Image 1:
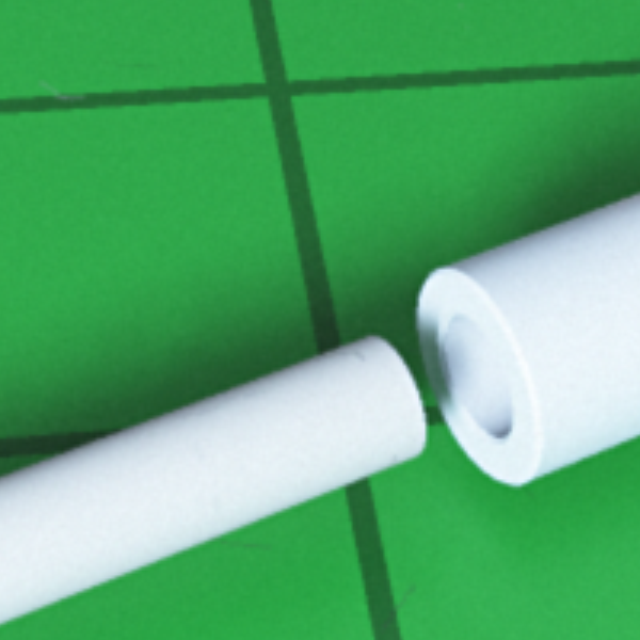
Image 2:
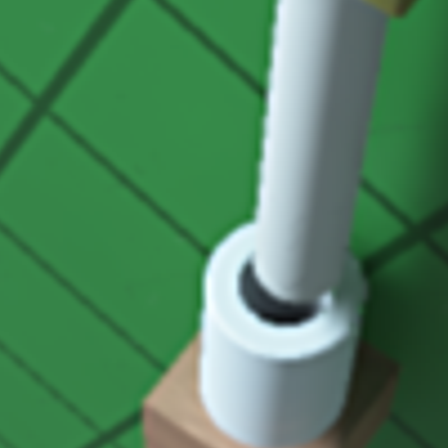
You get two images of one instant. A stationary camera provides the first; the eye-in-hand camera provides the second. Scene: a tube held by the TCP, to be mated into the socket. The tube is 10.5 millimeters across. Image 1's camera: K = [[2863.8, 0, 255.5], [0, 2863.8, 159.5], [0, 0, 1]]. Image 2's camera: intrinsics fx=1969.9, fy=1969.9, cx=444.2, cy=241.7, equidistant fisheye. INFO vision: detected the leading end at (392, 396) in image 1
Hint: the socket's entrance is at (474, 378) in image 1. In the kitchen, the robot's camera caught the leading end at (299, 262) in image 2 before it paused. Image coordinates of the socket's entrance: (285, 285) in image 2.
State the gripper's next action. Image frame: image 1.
Move the tube 1.1 mm down in the image and 0.8 mm toward the camera. Then guide it straight in.
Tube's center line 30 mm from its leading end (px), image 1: (63, 525)
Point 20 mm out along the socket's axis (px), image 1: (263, 461)
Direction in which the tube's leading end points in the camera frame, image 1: [0.88, -0.31, 0.37]
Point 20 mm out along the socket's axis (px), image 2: (296, 198)
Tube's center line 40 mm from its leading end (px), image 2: (326, 64)
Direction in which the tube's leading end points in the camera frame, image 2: [-0.13, 0.50, 0.86]
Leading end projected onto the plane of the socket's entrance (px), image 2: (295, 291)
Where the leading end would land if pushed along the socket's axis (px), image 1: (466, 367)
